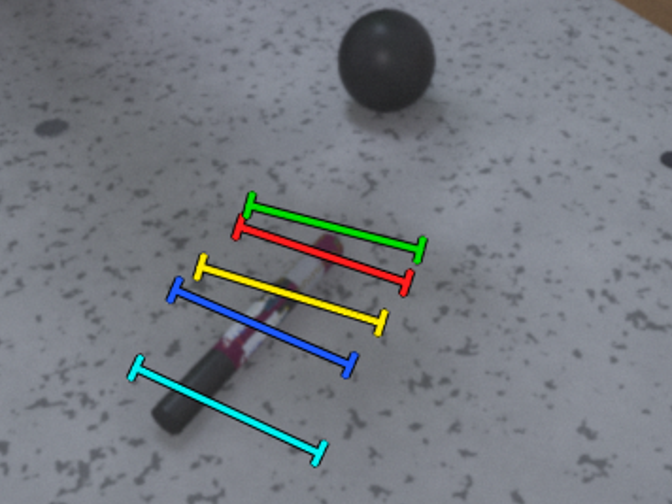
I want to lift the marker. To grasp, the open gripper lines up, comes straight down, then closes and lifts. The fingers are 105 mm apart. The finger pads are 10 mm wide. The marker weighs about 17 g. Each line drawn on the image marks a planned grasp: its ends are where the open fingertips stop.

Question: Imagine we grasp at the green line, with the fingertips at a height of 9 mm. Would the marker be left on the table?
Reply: Yes.
